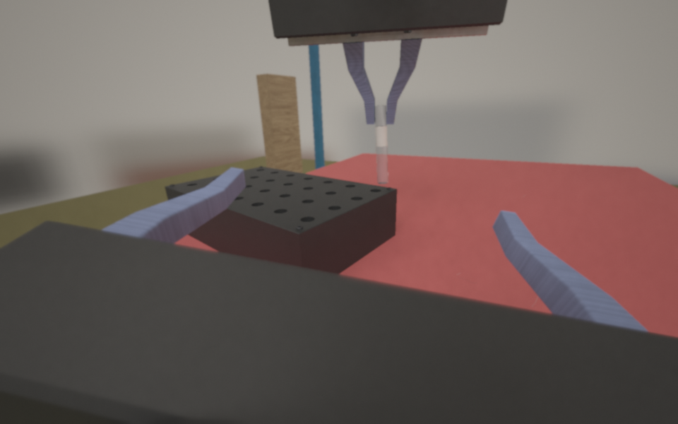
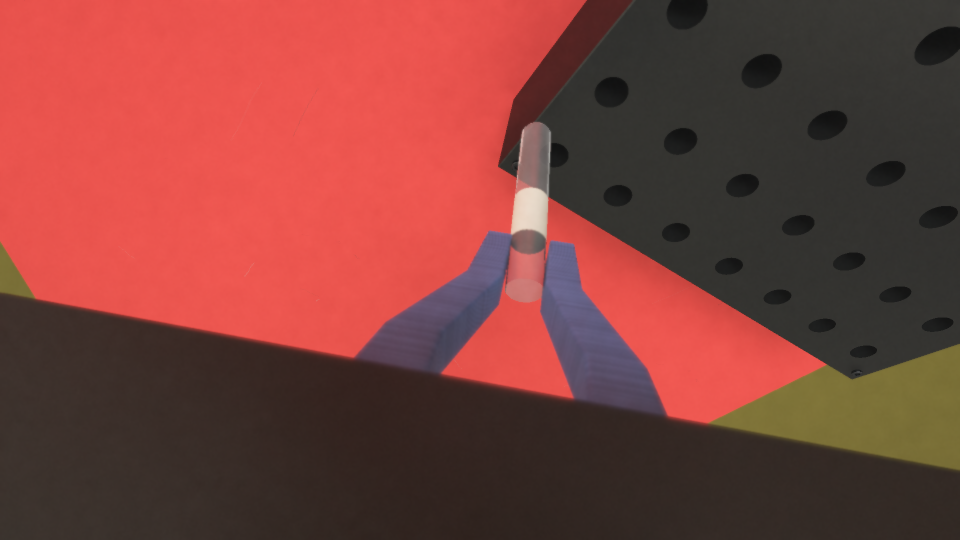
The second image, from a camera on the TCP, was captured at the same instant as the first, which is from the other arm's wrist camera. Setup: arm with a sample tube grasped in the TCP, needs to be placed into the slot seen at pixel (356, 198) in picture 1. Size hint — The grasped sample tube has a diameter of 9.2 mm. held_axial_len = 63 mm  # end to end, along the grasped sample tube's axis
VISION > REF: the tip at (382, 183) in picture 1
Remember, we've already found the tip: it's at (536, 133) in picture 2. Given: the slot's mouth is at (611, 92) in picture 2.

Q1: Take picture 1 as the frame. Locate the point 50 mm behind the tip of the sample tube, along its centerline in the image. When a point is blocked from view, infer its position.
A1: (380, 122)

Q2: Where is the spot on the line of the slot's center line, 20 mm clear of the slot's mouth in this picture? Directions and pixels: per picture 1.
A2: (356, 175)

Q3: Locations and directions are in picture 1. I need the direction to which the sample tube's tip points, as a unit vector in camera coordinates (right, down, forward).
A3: [0.08, 0.95, 0.31]

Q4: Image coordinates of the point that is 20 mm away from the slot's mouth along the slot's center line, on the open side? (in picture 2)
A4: (611, 128)

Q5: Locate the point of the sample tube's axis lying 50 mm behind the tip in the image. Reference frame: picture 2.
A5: (527, 250)

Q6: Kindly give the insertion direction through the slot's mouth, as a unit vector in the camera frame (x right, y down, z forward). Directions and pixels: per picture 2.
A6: [0.16, -0.75, 0.65]

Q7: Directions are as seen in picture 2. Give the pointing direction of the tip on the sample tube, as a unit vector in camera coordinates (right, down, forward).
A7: [0.11, -0.76, 0.64]

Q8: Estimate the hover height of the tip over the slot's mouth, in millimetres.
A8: 11 mm

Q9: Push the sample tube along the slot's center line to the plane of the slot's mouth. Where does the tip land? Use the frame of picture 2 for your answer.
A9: (539, 114)

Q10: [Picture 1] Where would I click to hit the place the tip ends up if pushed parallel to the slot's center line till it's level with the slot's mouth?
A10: (382, 195)

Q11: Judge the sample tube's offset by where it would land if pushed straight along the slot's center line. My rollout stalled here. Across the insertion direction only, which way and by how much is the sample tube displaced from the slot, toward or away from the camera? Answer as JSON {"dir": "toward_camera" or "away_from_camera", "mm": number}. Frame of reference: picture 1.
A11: {"dir": "away_from_camera", "mm": 9}

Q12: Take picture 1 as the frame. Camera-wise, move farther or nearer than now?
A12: Nearer

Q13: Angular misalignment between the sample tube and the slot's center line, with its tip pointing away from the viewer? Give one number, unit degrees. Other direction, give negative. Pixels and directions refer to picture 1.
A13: -1

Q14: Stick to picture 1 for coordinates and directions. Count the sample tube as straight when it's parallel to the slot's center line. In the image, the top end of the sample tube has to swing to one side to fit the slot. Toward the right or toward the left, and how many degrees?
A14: Toward the right, 3°

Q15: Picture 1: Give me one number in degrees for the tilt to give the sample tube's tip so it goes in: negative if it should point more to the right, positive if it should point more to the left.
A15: +3°
